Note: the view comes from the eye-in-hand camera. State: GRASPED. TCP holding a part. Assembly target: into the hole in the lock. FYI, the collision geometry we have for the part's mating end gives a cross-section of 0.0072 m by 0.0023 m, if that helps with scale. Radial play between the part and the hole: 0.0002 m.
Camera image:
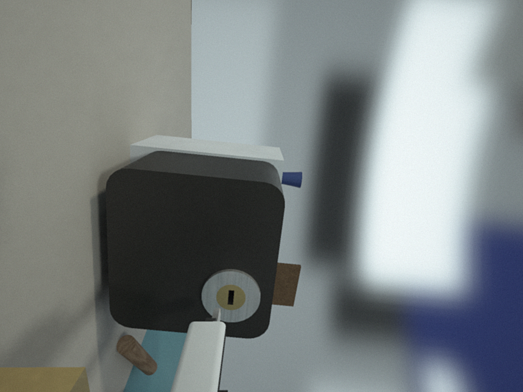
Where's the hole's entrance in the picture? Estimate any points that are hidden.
(230, 297)

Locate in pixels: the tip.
(217, 312)

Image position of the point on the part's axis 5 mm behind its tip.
(216, 318)

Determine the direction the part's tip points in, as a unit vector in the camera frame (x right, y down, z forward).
[-0.03, -0.12, 0.99]

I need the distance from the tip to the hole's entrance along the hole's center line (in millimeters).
13 mm

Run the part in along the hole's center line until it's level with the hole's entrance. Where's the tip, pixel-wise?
(221, 294)

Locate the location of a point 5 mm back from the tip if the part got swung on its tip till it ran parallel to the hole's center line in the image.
(216, 320)

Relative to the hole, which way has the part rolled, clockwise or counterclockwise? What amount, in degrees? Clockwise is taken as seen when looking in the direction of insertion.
counterclockwise, 6°

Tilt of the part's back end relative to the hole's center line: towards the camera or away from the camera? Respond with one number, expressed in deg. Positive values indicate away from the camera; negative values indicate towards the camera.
-10

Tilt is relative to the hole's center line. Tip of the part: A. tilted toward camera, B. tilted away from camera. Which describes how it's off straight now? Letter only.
B

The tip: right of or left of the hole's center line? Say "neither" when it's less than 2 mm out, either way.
left

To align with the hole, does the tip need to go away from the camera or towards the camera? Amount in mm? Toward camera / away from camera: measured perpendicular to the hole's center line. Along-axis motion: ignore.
away, 1 mm

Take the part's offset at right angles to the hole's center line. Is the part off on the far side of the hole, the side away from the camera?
No
